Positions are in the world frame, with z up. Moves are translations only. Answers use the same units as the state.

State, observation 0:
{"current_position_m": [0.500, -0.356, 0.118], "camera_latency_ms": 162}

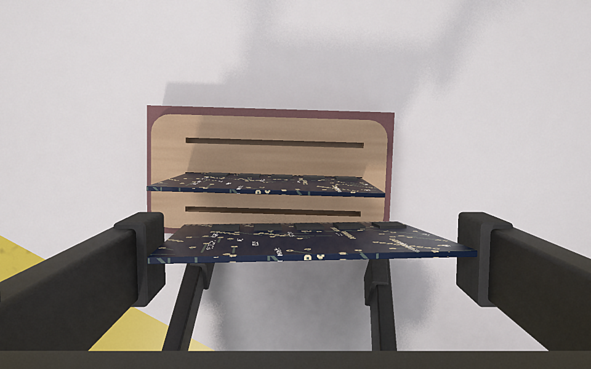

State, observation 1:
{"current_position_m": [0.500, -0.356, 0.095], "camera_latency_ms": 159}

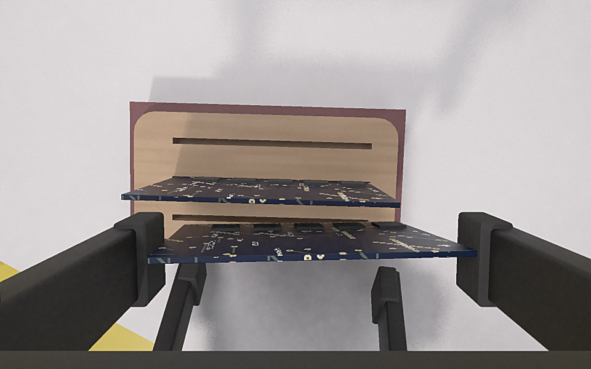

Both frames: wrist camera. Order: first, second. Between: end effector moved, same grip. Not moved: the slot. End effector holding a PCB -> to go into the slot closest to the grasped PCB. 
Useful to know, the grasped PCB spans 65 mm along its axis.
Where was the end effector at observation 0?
[0.500, -0.356, 0.118]
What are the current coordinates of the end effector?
[0.500, -0.356, 0.095]
